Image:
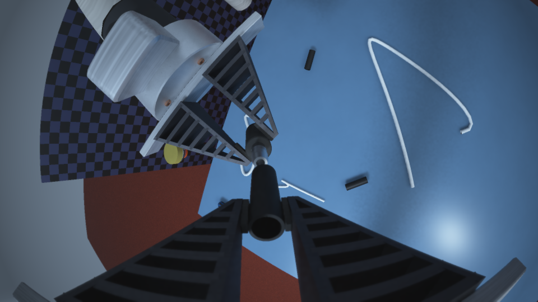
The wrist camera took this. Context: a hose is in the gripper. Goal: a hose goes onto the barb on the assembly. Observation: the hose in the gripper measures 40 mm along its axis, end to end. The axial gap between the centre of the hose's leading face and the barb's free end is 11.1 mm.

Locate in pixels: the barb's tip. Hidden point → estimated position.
[260, 163]

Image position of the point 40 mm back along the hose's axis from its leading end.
[266, 228]

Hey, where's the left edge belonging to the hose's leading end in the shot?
[251, 176]

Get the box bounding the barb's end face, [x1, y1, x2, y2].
[253, 156, 267, 169]

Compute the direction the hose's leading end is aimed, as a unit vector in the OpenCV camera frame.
[-0.04, -0.33, 0.94]

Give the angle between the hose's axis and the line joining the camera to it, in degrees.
26.6°

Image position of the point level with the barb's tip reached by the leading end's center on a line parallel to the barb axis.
[262, 166]

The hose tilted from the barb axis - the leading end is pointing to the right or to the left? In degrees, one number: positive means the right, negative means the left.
2.8

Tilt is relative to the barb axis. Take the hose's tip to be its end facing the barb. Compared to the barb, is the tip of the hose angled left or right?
Right.

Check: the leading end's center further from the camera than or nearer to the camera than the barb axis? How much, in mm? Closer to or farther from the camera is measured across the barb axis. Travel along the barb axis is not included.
Further, 1.8 mm

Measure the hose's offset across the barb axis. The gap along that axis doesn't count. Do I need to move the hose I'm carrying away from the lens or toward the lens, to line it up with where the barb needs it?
I need to move it toward the lens.
